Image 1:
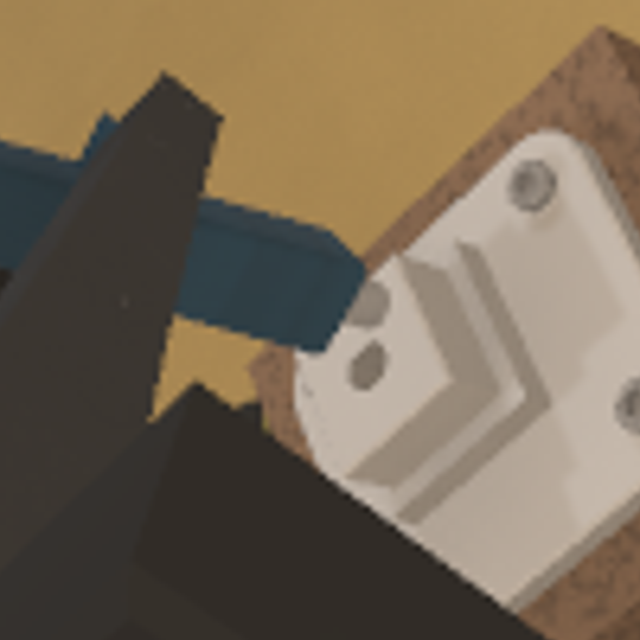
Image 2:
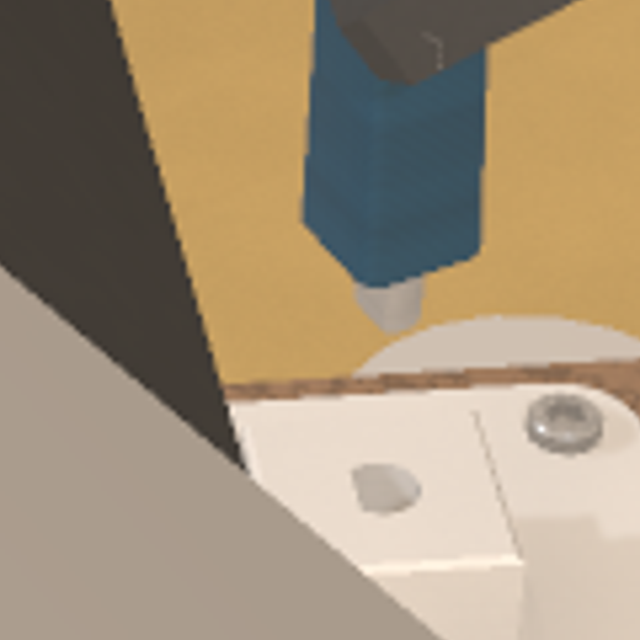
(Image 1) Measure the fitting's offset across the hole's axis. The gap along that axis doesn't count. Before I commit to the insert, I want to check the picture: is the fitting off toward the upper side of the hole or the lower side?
It's off toward the upper side in the picture.

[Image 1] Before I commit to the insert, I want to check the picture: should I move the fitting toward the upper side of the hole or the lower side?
Move it toward the lower side in the picture.

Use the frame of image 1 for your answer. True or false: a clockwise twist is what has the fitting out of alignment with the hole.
False

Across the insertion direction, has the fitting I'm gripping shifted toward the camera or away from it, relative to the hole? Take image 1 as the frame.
It has shifted toward the camera.

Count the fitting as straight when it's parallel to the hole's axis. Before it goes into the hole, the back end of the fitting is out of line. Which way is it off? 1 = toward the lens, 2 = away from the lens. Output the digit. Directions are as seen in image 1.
2
